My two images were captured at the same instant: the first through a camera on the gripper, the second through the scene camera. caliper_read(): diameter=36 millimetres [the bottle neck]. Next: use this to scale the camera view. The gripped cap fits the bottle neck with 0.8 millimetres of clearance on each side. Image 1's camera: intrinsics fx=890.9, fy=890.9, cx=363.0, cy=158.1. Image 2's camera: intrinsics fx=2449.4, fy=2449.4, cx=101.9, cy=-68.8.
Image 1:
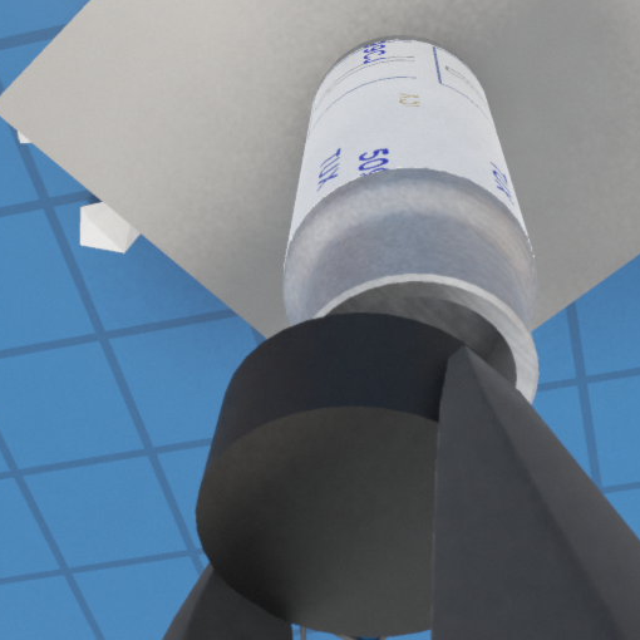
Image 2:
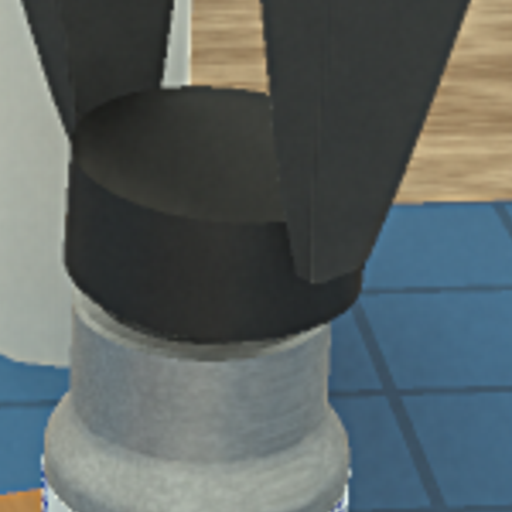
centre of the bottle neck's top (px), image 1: (414, 381)
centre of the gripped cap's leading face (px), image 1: (367, 428)
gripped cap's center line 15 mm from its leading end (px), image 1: (361, 517)
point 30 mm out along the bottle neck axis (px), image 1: (424, 552)
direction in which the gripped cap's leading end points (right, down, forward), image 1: [0.05, -0.47, 0.88]
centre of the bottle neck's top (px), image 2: (202, 293)
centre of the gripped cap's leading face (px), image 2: (212, 264)
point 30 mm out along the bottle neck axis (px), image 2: (209, 92)
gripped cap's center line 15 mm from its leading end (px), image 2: (221, 164)
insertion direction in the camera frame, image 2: [-0.02, 0.95, 0.32]
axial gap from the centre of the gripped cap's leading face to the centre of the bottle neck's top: 7.8 mm
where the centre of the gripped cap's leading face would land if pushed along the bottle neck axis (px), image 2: (210, 317)
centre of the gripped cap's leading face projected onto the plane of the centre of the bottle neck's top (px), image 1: (367, 390)

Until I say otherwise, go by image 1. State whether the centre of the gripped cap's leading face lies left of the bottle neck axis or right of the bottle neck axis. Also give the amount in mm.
left, 6.9 mm

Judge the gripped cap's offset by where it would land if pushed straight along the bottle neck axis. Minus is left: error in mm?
-6.9 mm

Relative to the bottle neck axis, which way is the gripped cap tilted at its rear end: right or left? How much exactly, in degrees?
left, 2 deg

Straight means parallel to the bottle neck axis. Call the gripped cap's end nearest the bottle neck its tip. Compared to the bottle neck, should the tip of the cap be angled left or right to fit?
Left.

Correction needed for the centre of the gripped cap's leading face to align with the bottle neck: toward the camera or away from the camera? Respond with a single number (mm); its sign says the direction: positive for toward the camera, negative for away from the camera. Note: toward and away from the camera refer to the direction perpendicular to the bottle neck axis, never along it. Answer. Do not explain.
1.6

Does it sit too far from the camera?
Yes.

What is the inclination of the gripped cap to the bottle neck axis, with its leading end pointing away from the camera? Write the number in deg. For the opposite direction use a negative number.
-3

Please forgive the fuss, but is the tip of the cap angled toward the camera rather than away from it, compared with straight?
Yes

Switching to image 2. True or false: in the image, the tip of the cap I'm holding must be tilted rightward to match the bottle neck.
True
